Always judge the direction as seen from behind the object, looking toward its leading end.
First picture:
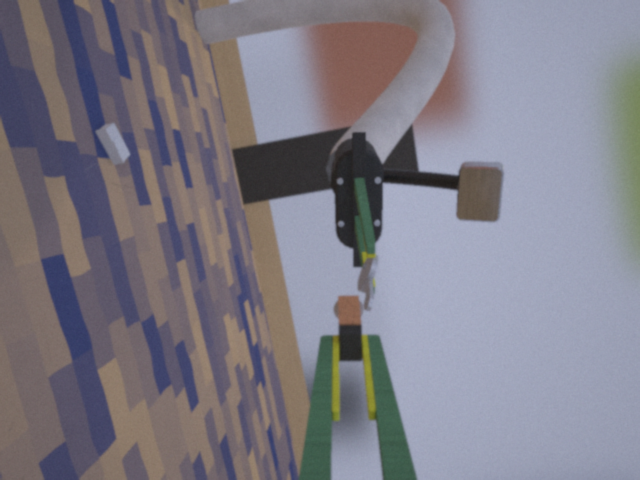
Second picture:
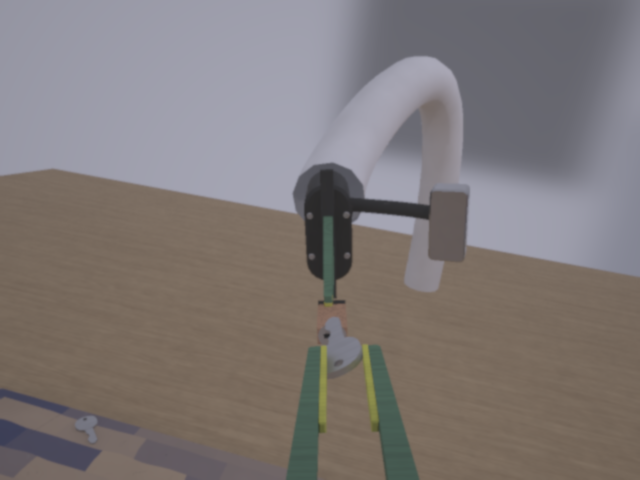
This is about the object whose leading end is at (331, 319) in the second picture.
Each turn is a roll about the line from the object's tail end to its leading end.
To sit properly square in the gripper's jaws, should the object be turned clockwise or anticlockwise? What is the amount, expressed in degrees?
Clockwise, 23°
